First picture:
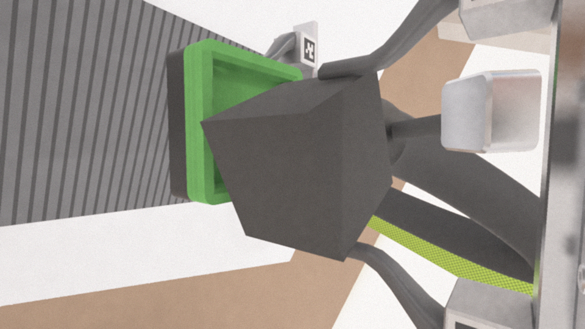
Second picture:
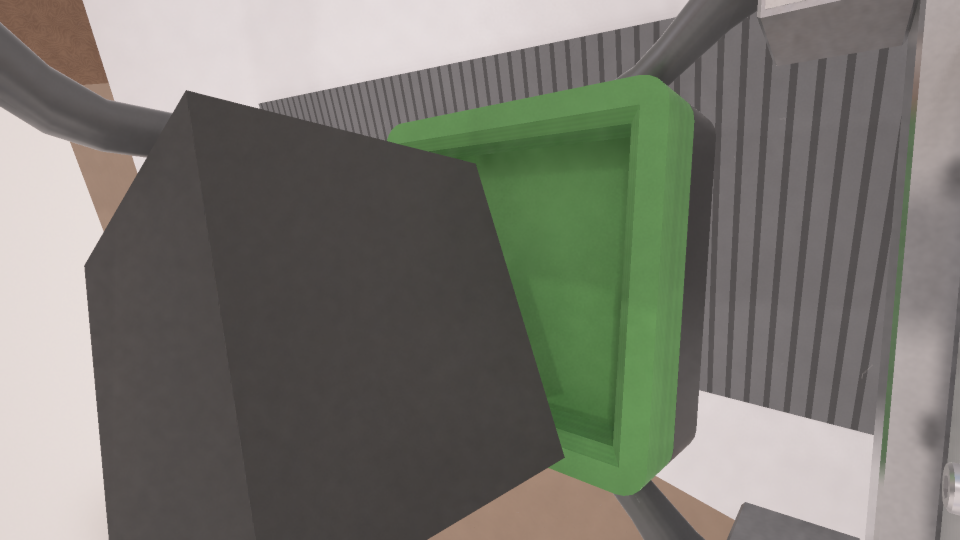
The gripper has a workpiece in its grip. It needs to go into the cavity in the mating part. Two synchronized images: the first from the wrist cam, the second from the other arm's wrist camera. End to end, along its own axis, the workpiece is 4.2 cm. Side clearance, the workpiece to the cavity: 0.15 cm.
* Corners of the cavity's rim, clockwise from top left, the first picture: (215, 57), (295, 80), (295, 177), (218, 188)
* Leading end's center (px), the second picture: (419, 340)
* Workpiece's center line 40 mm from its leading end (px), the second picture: (165, 380)
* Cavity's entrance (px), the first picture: (262, 126)
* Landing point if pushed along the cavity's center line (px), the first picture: (249, 154)

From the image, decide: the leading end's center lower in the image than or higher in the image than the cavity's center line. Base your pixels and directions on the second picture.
Lower

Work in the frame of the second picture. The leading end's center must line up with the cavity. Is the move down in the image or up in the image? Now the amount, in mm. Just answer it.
Up, 10.3 mm
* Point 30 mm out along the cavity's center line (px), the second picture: (348, 280)
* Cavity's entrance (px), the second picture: (488, 276)
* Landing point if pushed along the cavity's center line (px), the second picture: (454, 334)

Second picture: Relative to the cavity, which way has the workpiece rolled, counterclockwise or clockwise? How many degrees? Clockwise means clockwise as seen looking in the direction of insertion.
Counterclockwise, 24°

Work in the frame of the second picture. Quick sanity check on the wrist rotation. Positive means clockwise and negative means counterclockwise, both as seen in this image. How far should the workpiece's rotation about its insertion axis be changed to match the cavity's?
24°

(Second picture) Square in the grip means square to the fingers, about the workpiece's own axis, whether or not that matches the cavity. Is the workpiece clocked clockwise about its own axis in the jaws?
No

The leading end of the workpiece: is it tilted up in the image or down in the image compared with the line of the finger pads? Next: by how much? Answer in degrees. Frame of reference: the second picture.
Down, 1°

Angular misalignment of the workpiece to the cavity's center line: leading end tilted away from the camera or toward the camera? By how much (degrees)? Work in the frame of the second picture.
0°
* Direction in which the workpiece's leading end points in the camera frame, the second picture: [0.65, 0.00, 0.76]
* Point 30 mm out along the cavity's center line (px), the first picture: (319, 124)

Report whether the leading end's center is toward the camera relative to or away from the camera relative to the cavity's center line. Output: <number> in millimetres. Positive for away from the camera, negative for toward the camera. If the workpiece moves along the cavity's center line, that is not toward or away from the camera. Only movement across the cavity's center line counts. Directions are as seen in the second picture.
10.2

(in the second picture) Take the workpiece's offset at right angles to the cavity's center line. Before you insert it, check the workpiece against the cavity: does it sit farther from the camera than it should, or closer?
Farther
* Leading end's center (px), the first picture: (265, 154)
